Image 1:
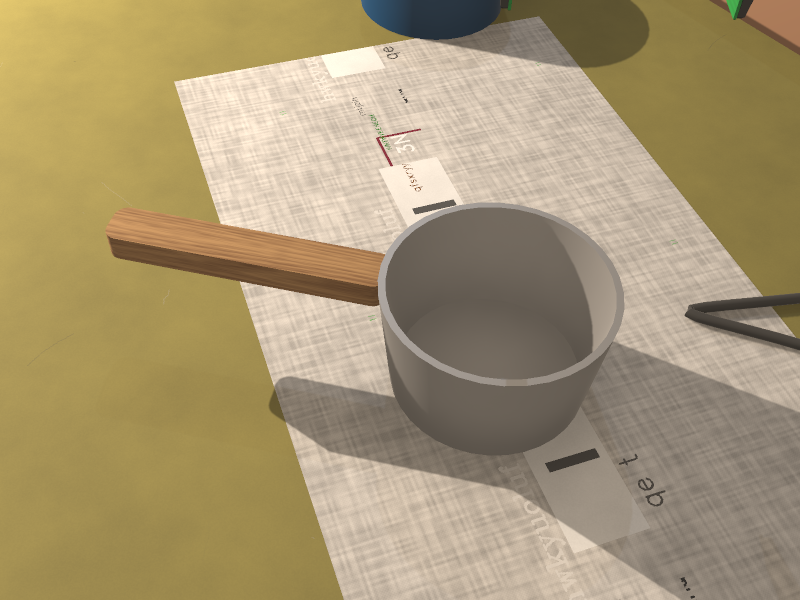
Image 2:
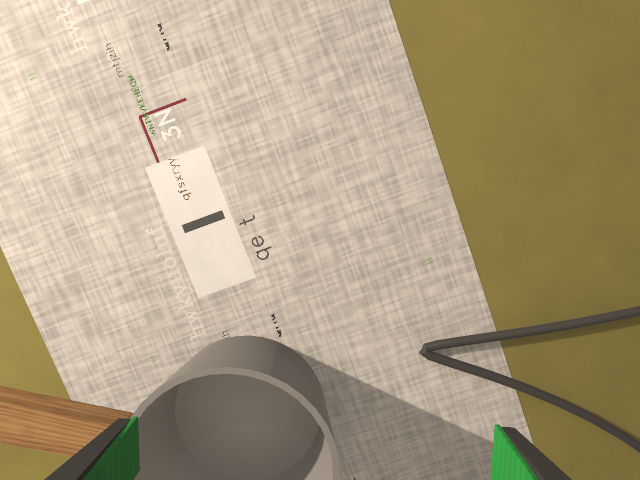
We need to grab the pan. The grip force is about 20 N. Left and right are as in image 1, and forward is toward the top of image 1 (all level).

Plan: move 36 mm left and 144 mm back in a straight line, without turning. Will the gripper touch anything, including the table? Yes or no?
No
